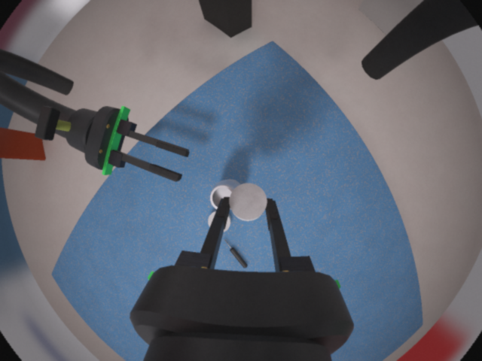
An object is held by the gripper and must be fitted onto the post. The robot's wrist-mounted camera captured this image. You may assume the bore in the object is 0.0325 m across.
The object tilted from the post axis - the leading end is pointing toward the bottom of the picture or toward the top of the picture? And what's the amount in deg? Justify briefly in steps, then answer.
Leading end at (247, 203)
10 mm back along its center line: (248, 201)
If it were straight, that would be at (247, 205)
The difference has a component of 3.5 px toward the top of the picture
At about 0.99 px/mm, that's 3.5 / 0.99 = 3.5 mm
Its rear end leans asin(3.5 / 10) = 20° that way, so its leading end points toward the bottom of the picture
So: Down, 20 degrees

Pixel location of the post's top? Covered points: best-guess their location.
(222, 198)

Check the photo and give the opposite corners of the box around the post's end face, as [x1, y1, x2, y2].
[210, 185, 235, 210]

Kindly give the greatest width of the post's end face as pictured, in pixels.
25 px

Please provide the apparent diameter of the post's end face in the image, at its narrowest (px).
25 px

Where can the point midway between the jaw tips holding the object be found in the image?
(247, 203)

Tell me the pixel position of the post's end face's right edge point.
(235, 198)

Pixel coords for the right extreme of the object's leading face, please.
(265, 203)

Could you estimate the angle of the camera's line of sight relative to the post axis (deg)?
11 degrees

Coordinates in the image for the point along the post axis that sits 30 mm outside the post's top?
(218, 202)

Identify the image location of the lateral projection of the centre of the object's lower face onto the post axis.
(220, 200)

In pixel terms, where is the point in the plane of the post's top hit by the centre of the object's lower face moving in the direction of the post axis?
(248, 200)
